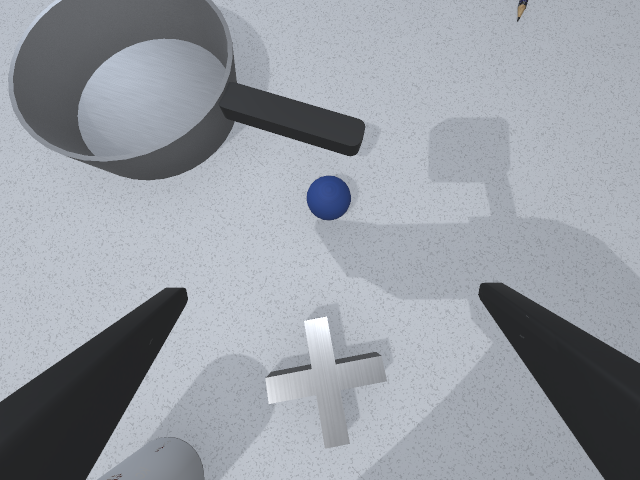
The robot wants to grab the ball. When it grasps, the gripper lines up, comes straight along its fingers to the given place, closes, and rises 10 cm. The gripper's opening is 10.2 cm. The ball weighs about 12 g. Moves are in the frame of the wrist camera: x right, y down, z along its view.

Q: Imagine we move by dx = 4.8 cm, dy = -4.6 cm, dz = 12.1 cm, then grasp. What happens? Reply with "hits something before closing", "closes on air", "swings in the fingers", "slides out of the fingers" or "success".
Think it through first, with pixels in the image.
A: Open fingertips: (321, 203) and (459, 201)
Their height above the table: 2.1 cm
Way in: a finger hits the ball at (320, 204).
Answer: hits something before closing

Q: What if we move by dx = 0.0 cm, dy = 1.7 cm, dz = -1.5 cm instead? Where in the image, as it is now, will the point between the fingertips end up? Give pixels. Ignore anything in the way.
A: (334, 356)

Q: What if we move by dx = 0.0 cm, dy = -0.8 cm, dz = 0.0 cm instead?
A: (332, 268)
